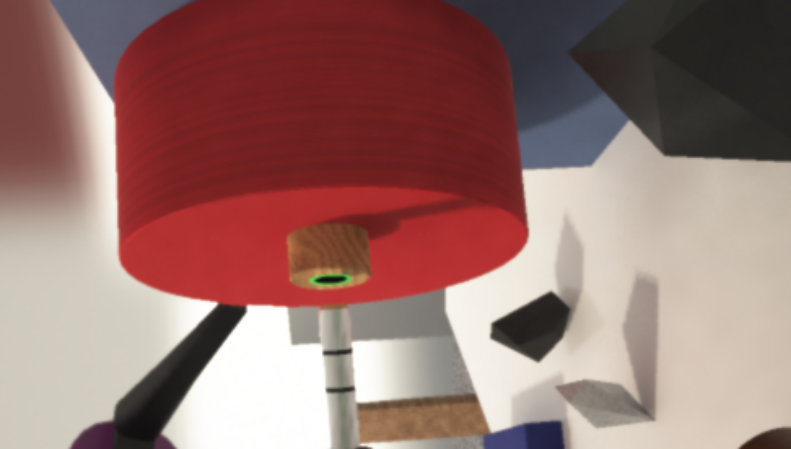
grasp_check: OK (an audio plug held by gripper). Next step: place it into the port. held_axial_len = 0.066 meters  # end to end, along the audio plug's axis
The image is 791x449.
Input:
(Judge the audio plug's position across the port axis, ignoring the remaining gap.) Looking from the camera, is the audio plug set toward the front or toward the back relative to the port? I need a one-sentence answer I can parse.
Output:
It is set toward the front.
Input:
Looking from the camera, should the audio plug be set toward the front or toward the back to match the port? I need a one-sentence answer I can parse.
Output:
It should be set toward the back.
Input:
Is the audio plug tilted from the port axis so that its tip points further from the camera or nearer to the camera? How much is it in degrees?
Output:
13 degrees nearer
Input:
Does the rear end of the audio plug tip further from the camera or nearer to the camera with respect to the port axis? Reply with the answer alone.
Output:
further
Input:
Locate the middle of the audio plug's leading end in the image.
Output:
(333, 304)
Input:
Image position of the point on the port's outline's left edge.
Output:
(314, 280)
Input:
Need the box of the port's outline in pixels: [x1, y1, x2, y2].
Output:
[314, 275, 347, 283]
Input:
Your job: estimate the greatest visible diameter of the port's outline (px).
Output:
33
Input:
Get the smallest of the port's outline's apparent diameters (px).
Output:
8
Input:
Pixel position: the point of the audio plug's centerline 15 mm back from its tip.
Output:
(339, 378)
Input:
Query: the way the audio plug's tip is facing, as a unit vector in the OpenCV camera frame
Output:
[-0.07, -0.99, -0.09]
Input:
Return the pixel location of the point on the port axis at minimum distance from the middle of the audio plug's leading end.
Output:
(332, 306)
